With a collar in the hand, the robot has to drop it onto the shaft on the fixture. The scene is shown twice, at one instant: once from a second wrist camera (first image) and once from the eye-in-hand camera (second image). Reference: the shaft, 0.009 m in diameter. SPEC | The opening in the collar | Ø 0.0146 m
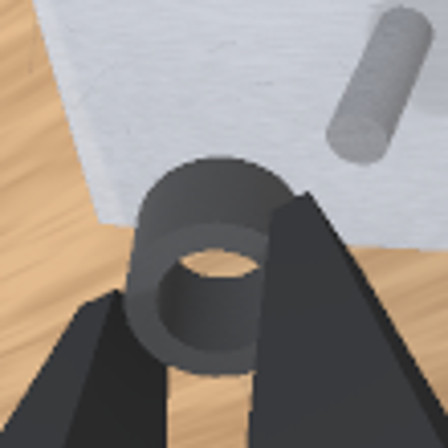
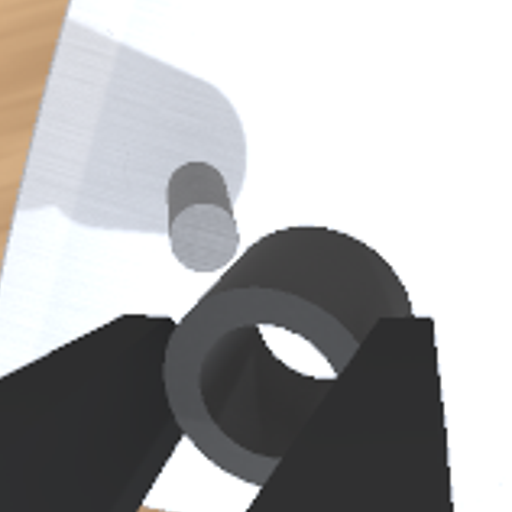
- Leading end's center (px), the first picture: (221, 230)
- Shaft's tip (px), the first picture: (356, 139)
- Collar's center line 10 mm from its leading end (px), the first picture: (219, 267)
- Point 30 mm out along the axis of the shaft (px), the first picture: (291, 282)
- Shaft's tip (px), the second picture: (204, 238)
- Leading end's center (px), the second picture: (318, 319)
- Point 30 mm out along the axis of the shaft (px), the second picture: (217, 311)
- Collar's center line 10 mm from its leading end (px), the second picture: (294, 356)
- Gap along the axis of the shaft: 21.9 mm
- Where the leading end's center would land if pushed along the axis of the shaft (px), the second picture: (295, 265)
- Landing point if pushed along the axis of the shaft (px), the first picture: (274, 133)
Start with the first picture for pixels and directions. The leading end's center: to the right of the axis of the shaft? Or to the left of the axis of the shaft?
Left
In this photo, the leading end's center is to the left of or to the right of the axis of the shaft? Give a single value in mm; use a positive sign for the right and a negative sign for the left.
-10.9
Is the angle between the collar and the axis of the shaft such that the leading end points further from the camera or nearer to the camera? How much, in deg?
20° further
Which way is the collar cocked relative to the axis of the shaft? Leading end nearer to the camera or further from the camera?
Further
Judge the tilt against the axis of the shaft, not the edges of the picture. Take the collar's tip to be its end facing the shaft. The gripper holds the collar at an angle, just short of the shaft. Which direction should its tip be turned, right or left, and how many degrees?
Right, 12 degrees
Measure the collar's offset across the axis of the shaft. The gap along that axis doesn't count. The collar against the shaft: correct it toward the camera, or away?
toward the camera
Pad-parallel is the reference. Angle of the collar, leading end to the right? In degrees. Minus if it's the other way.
0
